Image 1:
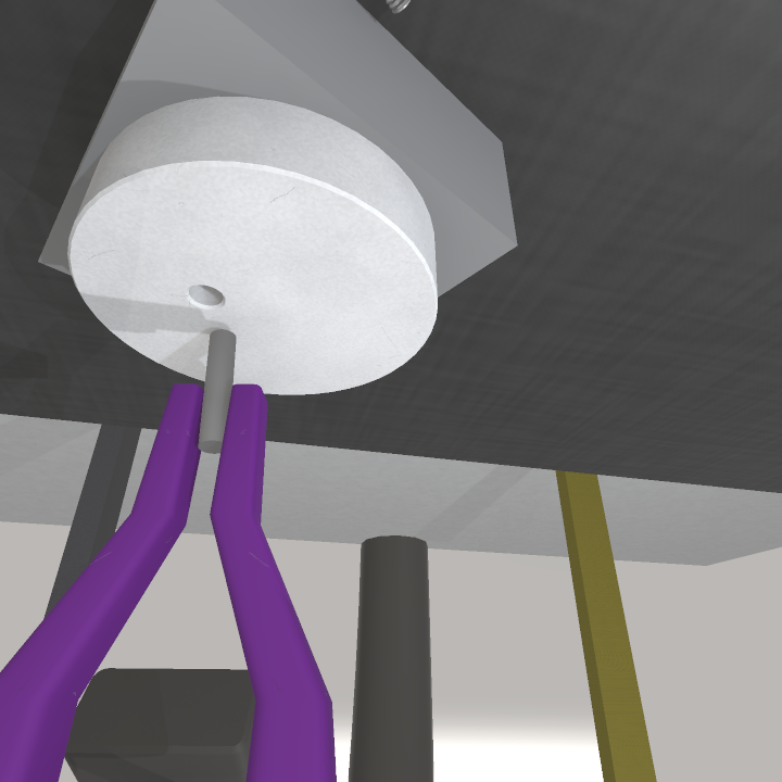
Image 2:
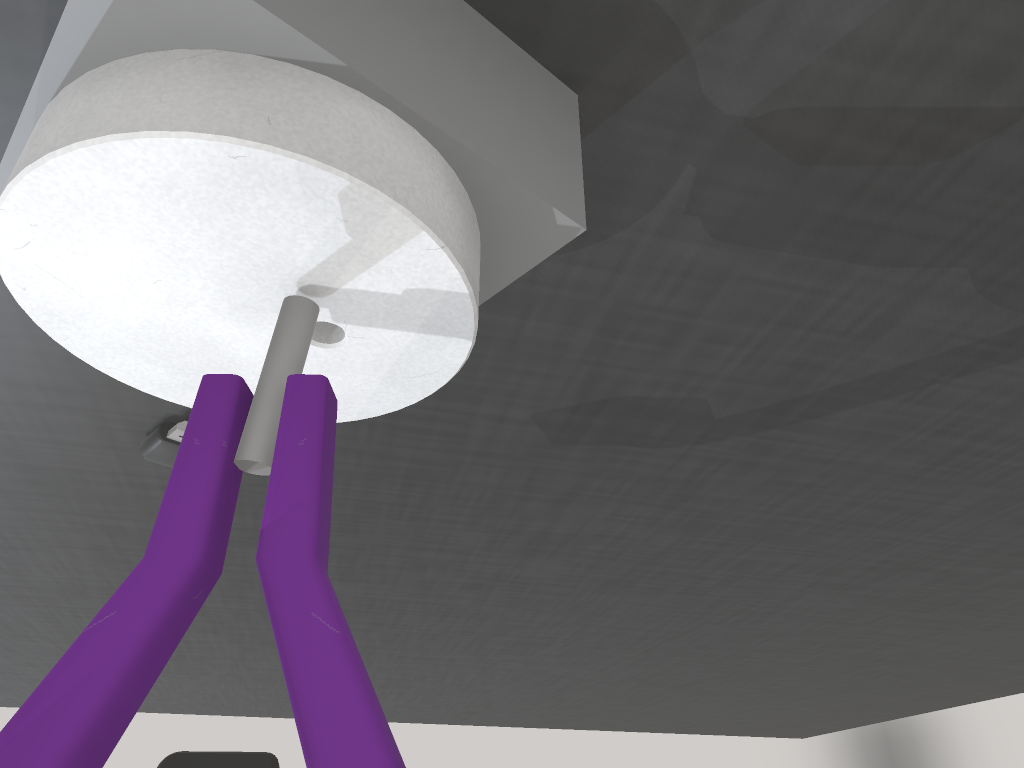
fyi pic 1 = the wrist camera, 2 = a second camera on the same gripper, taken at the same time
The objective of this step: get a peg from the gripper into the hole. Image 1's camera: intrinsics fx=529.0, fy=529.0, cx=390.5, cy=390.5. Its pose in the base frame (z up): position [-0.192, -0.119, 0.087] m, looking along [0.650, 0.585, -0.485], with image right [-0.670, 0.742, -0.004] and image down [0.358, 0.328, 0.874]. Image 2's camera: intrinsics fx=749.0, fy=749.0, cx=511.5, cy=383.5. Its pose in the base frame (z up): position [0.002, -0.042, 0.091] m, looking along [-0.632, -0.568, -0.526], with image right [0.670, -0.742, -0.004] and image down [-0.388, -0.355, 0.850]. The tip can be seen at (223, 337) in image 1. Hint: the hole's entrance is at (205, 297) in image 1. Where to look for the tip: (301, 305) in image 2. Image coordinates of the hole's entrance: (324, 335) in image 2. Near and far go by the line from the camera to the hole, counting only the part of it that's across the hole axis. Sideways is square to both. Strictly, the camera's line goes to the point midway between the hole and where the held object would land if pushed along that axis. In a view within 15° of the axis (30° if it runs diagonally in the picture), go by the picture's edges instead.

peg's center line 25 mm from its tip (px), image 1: (214, 433)
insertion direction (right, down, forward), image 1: [0.00, -0.87, 0.49]
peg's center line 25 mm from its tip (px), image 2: (259, 447)
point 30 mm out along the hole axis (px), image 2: (298, 493)
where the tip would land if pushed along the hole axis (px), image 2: (303, 294)
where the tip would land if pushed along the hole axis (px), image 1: (224, 329)

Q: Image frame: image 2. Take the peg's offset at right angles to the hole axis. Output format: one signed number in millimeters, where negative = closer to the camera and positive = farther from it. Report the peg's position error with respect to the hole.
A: -10.6

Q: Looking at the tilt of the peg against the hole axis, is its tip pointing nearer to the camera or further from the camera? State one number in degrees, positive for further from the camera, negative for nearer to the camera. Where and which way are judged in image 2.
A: -5

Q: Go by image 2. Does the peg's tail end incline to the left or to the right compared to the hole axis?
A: left

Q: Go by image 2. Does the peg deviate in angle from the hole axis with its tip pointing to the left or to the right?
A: right

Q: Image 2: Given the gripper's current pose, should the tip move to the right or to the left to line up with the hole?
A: right

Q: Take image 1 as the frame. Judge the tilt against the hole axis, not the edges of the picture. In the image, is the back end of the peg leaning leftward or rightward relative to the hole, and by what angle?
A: Rightward, 4°

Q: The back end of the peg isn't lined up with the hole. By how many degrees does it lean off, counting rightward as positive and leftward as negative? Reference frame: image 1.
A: +4°
